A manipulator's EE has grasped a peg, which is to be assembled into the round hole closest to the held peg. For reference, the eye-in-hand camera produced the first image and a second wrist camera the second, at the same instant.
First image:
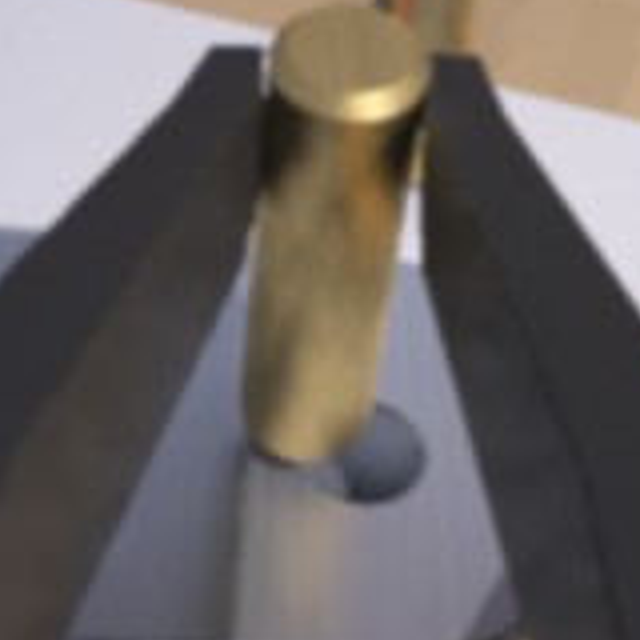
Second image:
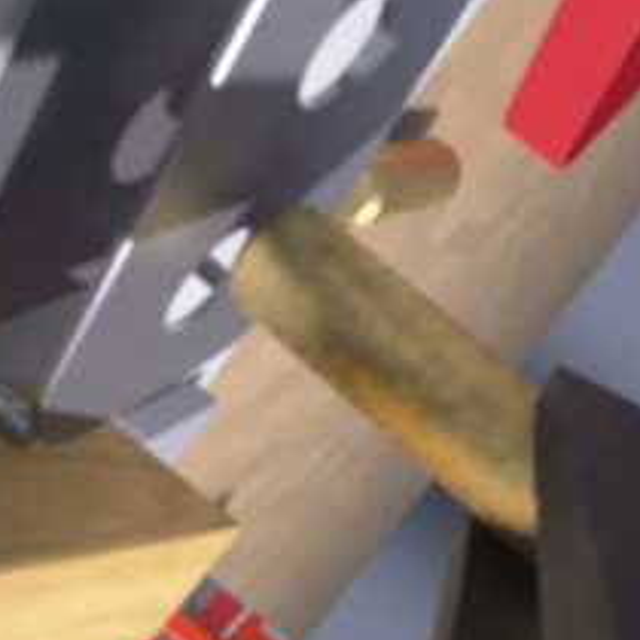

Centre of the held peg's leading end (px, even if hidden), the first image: (305, 409)
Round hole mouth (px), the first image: (359, 449)
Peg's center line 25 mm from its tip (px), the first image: (319, 296)
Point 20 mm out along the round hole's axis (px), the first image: (382, 342)
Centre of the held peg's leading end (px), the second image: (267, 248)
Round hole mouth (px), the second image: (211, 280)
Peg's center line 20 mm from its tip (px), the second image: (369, 333)
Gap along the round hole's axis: 0.0036 m
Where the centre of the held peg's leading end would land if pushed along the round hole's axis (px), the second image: (248, 232)
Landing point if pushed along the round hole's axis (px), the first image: (301, 427)

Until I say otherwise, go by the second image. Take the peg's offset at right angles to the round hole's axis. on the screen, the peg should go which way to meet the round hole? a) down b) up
a

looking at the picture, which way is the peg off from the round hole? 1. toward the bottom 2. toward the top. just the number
2

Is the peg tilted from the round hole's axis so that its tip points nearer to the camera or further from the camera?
Further

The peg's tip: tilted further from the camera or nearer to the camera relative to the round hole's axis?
Further

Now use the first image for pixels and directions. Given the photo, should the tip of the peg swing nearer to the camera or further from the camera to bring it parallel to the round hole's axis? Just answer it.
Nearer

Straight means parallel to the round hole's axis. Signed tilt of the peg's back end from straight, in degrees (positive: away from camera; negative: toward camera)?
-10°
